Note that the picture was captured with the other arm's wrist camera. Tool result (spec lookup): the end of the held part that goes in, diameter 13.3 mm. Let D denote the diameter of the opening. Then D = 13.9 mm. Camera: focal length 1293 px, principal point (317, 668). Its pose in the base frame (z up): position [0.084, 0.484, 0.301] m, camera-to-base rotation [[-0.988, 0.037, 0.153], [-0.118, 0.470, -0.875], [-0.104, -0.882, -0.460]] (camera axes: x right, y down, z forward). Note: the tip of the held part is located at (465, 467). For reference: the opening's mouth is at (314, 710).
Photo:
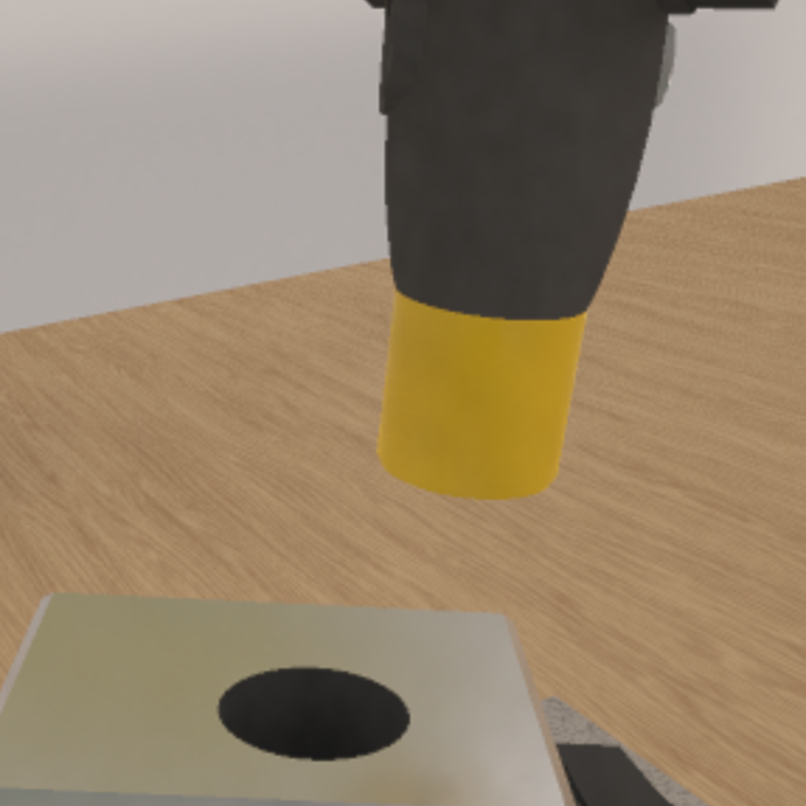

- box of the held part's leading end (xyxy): [380, 439, 551, 499]
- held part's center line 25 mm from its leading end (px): (519, 100)
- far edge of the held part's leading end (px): (464, 440)
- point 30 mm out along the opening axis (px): (340, 285)
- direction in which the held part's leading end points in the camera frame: [-0.08, 0.87, 0.48]
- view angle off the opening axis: 61°
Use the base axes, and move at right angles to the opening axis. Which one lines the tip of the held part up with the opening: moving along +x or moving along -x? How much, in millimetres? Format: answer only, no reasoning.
+x, 8.9 mm
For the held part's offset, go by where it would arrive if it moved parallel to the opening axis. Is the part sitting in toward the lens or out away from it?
out
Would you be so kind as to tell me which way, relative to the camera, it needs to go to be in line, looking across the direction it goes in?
Toward the camera
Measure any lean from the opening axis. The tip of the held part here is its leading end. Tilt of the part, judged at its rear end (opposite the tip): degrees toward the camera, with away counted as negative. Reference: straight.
2°
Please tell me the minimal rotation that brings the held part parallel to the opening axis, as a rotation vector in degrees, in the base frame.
[2, 2, 0]
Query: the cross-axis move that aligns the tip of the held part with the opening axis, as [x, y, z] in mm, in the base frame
[8.9, 11.1, 1.8]
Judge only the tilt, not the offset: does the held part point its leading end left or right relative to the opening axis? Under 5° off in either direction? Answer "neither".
neither
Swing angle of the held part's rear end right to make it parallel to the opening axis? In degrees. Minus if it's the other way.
-2
